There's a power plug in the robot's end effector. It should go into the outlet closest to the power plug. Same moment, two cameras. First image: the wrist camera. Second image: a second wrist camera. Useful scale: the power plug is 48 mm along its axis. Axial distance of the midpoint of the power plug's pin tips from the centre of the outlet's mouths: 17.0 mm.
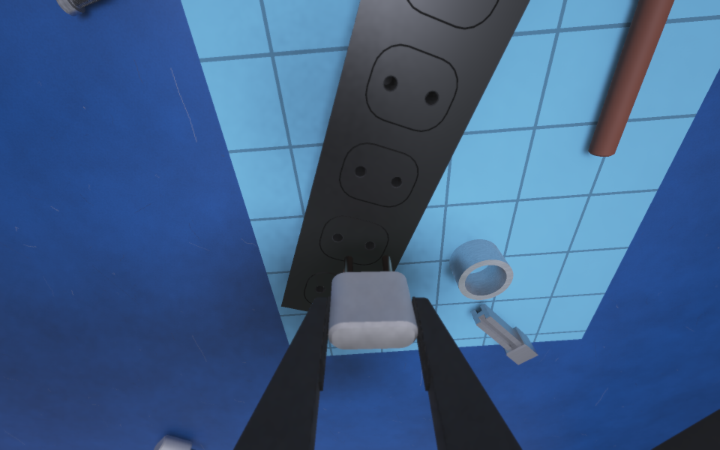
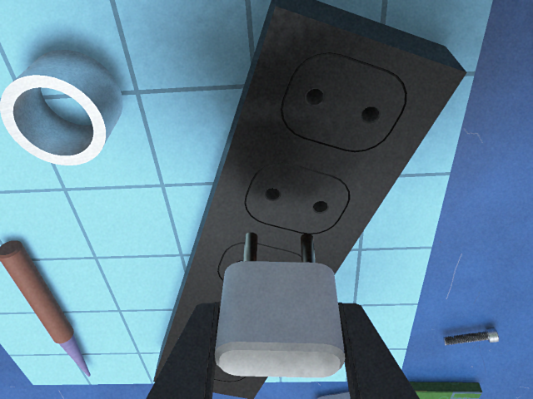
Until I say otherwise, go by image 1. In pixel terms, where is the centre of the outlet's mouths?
[354, 241]
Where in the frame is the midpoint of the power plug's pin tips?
[367, 258]
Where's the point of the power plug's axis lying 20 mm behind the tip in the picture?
[369, 286]
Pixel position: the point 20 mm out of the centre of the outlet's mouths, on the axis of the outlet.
[354, 265]
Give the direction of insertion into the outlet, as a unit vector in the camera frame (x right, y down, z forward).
[-0.03, -0.54, 0.84]
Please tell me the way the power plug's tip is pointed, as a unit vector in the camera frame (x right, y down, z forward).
[-0.03, -0.54, 0.84]
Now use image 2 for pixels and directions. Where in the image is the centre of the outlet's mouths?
[296, 200]
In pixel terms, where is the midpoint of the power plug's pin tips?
[279, 236]
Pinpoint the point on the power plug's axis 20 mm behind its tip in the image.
[279, 281]
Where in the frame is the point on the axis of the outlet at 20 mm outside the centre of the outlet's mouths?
[298, 238]
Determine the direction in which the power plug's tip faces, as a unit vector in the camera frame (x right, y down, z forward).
[0.03, -0.63, 0.77]
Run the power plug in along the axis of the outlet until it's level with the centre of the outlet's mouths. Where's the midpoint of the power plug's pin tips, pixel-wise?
[278, 204]
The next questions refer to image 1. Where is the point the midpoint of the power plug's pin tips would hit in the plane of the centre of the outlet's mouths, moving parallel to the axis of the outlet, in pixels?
[365, 239]
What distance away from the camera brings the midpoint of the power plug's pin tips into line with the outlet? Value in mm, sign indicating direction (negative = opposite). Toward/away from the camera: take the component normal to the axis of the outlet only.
+1.6
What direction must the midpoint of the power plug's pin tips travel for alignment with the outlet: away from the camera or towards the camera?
Away
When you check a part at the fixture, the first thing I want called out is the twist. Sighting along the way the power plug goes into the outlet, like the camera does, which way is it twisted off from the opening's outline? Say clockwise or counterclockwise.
counterclockwise
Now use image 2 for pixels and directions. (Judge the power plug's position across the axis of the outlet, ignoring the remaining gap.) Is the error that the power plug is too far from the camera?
Yes
